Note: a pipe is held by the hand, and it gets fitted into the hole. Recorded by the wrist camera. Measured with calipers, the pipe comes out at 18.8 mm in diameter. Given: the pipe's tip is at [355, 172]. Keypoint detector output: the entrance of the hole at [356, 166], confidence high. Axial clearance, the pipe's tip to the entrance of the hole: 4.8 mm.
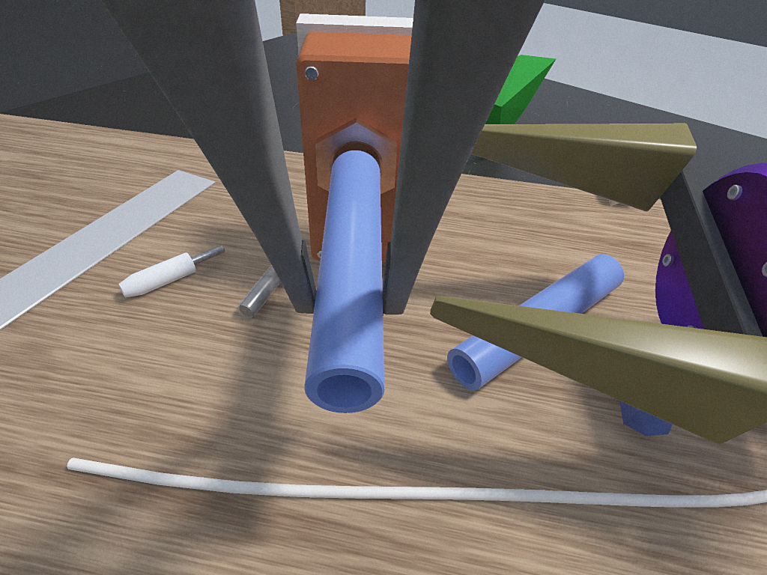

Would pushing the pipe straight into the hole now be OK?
Yes. It's lined up and straight, so slide it straight in.
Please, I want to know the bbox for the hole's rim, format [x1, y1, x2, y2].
[332, 144, 380, 187]
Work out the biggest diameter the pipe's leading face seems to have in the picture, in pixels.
48
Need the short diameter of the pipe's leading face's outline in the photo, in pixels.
43
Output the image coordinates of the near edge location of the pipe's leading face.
[357, 150]
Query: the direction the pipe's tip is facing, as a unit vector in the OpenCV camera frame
[-0.02, -0.67, 0.74]
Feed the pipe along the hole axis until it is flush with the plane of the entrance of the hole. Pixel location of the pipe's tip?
[356, 166]
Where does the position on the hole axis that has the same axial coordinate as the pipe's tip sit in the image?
[355, 172]
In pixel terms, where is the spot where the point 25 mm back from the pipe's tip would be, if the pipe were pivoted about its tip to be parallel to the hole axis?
[354, 208]
